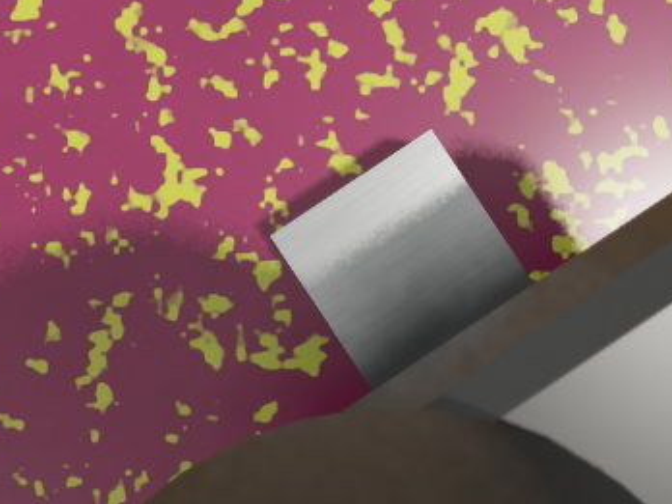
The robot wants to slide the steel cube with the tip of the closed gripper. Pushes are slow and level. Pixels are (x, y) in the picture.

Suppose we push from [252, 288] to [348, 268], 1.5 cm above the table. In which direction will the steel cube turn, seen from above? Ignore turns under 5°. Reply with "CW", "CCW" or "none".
none
